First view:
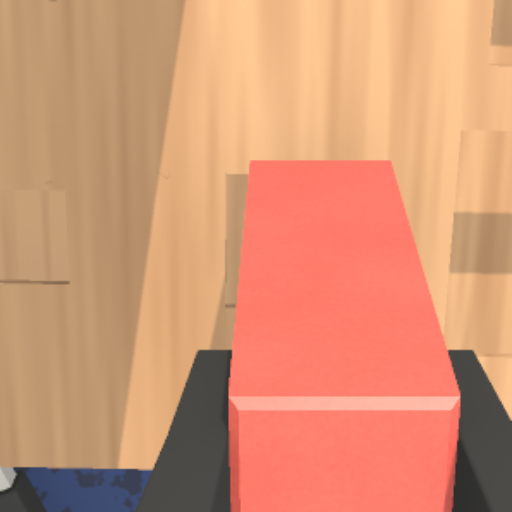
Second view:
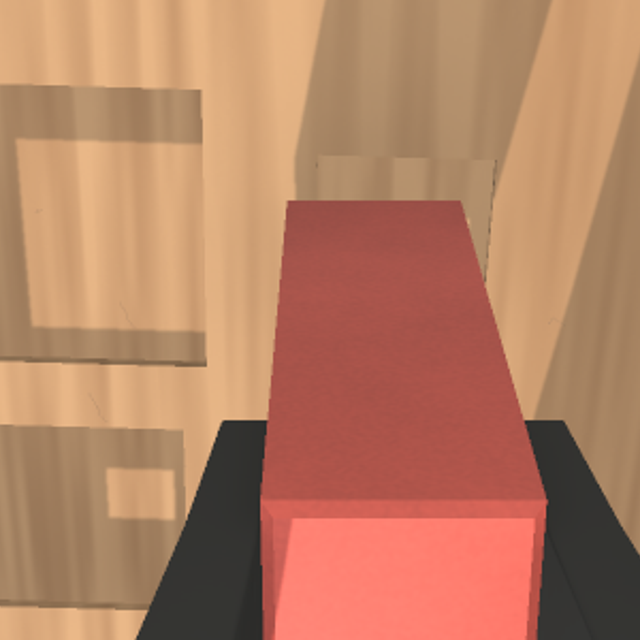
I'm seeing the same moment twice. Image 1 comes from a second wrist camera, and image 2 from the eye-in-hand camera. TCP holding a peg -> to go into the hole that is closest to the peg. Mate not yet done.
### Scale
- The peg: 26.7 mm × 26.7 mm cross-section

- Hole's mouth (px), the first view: [294, 243]
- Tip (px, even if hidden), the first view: [319, 225]
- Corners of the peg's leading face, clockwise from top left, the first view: [256, 164], [383, 164], [378, 282], [257, 282]
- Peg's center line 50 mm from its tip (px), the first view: [328, 331]
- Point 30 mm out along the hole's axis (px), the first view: [297, 291]
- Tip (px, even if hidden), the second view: [372, 280]
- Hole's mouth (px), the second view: [402, 241]
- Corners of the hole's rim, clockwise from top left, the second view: [317, 155], [496, 160], [482, 322], [313, 317]
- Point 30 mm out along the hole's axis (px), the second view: [409, 322]
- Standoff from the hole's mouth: 4 mm
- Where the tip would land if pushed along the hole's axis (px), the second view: [372, 269]
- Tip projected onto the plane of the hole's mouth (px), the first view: [318, 219]
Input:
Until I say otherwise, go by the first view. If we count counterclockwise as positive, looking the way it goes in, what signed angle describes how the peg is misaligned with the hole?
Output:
2°
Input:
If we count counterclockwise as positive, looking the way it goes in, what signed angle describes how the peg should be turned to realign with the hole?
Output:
-2°
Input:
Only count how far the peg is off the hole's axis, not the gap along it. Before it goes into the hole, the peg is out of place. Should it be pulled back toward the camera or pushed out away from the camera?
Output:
Pushed out
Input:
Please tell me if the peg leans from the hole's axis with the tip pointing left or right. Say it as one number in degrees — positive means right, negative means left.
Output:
1
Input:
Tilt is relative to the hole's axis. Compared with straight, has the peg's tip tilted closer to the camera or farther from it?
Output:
Closer to the camera.
